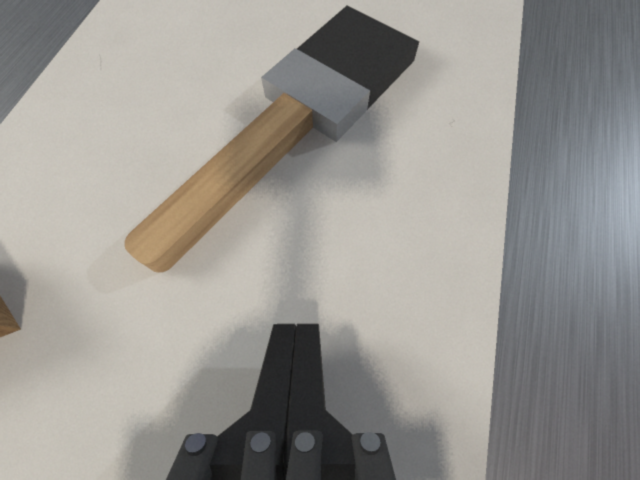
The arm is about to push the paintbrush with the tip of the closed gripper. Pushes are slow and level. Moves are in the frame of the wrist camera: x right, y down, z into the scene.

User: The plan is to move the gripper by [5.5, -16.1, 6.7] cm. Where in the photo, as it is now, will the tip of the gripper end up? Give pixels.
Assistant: [404, 20]

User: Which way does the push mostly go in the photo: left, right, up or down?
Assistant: up

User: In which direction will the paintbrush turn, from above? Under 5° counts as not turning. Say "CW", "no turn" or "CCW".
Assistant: CCW

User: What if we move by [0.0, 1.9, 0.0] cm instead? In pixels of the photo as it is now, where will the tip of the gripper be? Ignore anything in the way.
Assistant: [297, 399]

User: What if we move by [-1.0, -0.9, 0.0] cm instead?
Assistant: [269, 321]

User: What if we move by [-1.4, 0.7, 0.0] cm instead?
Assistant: [260, 367]

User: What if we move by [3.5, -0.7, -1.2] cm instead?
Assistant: [403, 337]
